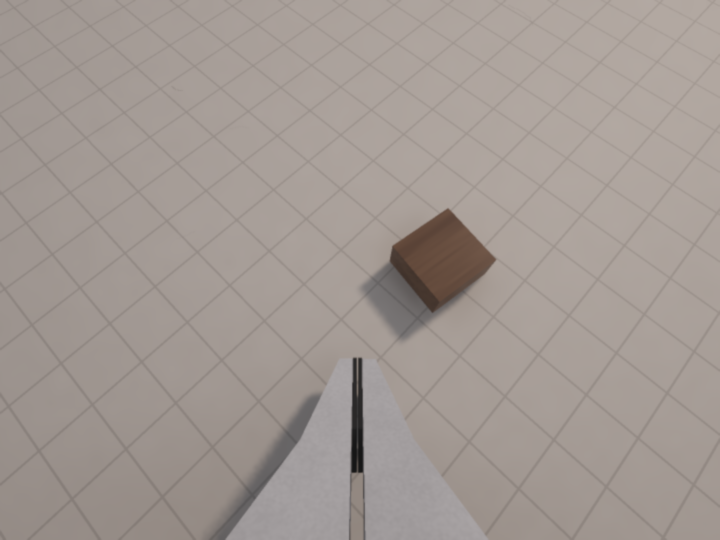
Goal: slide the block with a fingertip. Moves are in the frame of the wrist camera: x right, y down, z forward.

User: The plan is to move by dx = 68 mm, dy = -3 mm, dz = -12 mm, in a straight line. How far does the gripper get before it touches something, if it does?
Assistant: All the way
